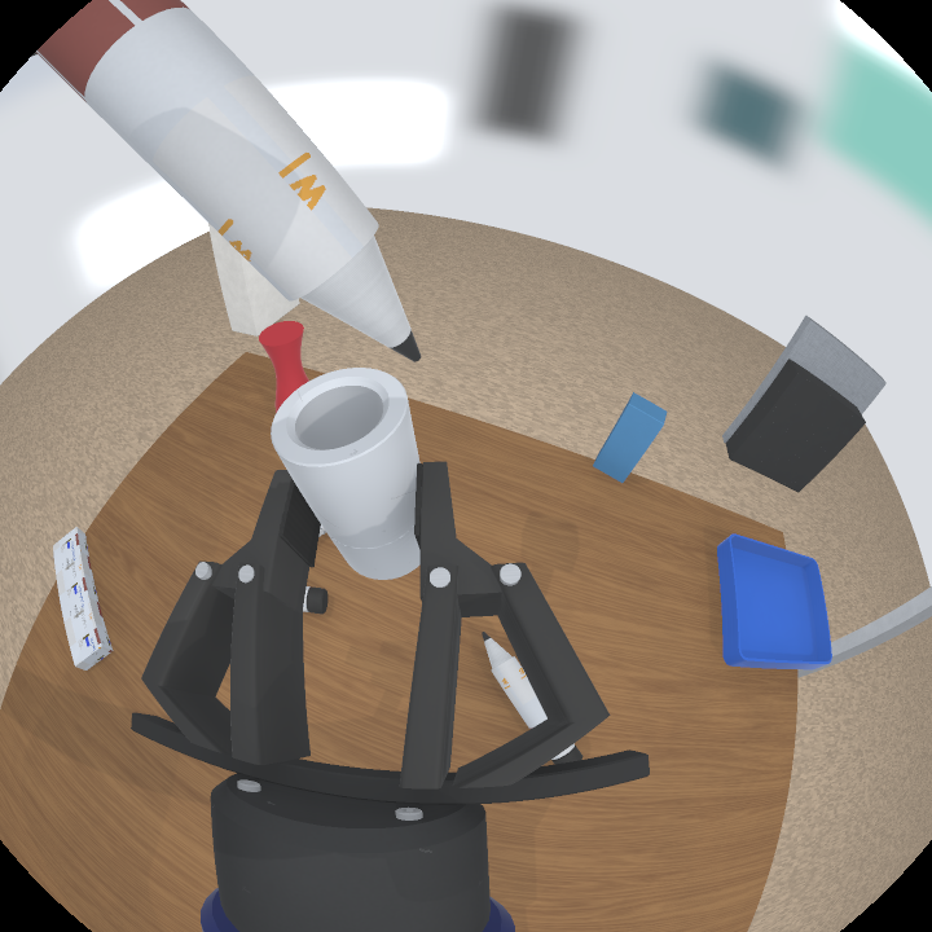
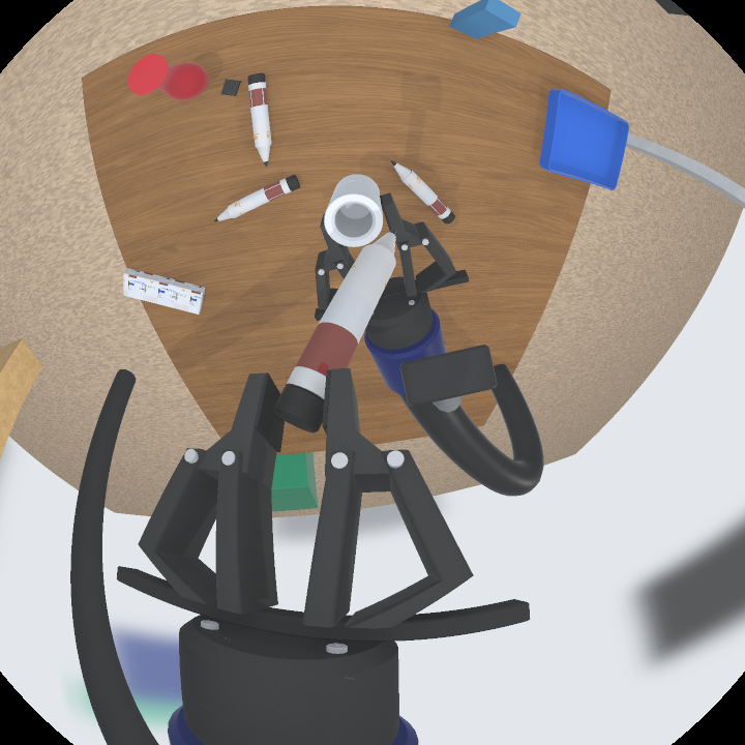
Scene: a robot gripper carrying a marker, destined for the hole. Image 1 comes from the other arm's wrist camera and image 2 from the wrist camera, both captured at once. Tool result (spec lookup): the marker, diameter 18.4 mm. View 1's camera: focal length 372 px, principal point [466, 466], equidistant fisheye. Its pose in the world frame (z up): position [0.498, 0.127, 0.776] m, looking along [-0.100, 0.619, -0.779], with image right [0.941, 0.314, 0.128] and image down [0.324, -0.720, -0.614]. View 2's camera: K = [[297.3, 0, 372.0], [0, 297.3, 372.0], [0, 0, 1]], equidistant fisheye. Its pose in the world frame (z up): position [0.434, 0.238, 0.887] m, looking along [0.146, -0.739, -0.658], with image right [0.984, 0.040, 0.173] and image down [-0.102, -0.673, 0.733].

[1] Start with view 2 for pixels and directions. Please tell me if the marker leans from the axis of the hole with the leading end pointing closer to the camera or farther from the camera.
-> closer

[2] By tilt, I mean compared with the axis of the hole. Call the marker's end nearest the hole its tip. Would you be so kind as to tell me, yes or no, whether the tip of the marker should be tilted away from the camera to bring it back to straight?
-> Yes

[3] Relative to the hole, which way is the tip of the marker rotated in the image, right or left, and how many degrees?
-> Right, 22 degrees

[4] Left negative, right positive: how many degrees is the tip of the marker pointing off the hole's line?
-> 22°

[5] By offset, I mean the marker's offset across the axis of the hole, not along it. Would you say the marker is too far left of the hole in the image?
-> No

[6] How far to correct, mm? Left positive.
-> 23.1 mm
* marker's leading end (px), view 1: [417, 358]
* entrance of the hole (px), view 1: [336, 409]
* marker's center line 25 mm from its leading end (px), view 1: [333, 261]
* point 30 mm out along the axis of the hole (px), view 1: [299, 297]
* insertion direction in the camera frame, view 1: [0.03, 0.64, 0.77]
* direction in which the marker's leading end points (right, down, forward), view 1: [0.45, 0.45, 0.77]
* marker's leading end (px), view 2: [394, 229]
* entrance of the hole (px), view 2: [353, 221]
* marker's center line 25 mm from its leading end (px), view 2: [378, 257]
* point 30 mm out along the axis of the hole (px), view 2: [351, 241]
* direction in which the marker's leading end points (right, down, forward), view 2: [0.36, -0.85, 0.39]
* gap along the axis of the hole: 1.66 cm
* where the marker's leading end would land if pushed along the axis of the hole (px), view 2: [392, 219]
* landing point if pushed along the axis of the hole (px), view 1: [426, 420]

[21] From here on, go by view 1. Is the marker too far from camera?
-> No
